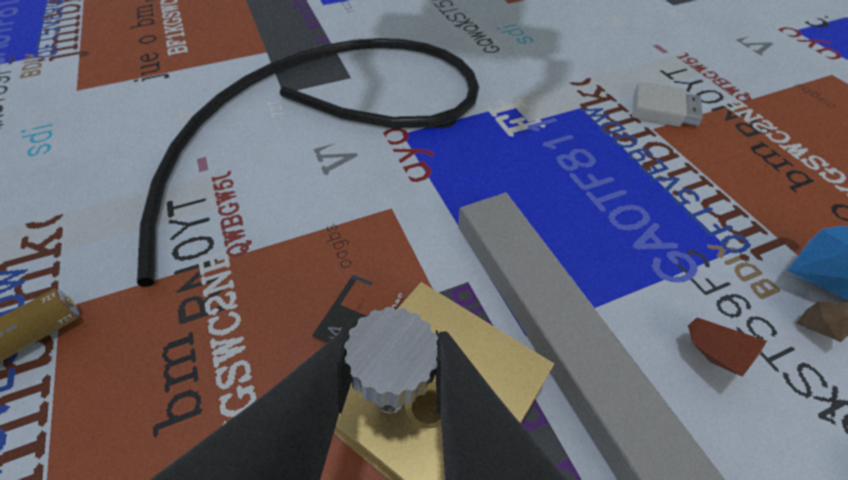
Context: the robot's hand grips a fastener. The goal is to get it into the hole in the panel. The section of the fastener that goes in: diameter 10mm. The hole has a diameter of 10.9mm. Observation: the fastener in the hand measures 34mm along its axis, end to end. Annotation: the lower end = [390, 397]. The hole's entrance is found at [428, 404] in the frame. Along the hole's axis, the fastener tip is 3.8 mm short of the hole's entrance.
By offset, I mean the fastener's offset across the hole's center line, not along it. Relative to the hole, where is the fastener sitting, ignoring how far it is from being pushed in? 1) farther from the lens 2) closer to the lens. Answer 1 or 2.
1

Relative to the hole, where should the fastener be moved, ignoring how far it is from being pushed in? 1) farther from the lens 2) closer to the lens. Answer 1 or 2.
2

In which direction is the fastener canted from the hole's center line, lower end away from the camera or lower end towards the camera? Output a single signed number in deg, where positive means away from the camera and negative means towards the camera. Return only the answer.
-1

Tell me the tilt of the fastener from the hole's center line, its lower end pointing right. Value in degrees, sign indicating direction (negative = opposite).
-4

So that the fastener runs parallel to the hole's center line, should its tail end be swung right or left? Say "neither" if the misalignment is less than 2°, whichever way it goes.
left

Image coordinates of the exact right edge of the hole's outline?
[445, 402]

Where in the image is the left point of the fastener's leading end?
[374, 398]

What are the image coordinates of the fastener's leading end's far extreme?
[389, 382]

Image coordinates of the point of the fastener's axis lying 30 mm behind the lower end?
[392, 354]

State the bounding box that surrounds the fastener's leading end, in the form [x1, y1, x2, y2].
[374, 382, 405, 413]

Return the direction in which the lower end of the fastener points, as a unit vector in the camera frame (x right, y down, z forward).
[-0.07, 0.64, 0.77]

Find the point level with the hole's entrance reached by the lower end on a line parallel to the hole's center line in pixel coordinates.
[390, 402]

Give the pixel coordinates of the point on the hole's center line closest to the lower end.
[428, 399]
